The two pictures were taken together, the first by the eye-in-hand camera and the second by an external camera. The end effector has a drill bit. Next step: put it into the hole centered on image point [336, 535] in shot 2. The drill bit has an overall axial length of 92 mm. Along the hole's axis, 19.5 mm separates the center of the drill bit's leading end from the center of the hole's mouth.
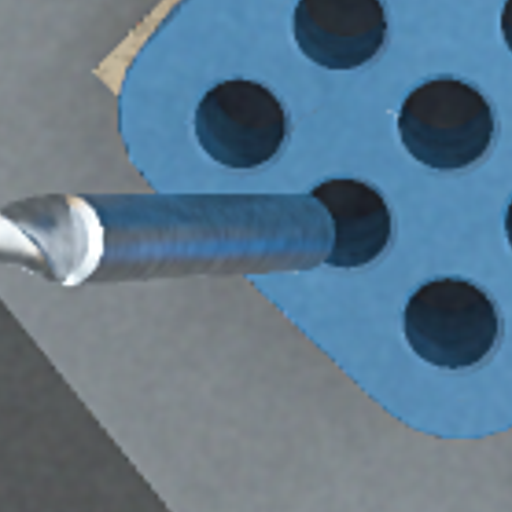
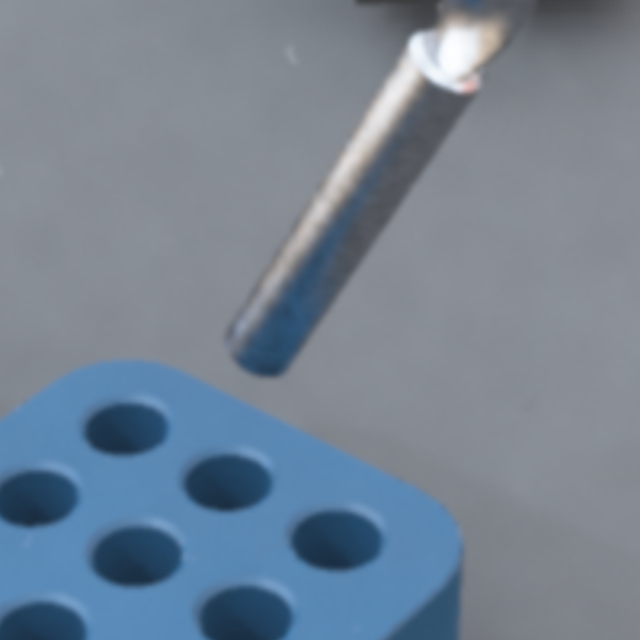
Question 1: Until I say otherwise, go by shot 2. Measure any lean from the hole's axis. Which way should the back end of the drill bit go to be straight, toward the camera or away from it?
Away from the camera, by 10°.
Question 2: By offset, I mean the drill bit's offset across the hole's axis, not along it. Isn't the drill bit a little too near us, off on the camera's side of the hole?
No
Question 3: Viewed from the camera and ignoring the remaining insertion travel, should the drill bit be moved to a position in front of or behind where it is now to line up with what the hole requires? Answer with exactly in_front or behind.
in_front
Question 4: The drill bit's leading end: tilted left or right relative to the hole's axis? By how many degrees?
25° left
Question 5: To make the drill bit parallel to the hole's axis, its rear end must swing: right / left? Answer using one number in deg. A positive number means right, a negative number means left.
-25
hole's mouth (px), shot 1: (239, 125)
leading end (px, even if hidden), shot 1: (303, 232)
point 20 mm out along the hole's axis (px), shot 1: (222, 165)
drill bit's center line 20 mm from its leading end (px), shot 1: (195, 235)
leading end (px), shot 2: (254, 353)
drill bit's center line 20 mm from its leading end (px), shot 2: (342, 220)
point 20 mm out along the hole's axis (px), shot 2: (336, 384)
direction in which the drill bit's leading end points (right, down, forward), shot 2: [-0.33, 0.58, 0.75]
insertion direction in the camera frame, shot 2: [0.09, 0.75, 0.65]
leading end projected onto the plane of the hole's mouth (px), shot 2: (259, 499)
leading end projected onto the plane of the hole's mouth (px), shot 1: (313, 187)
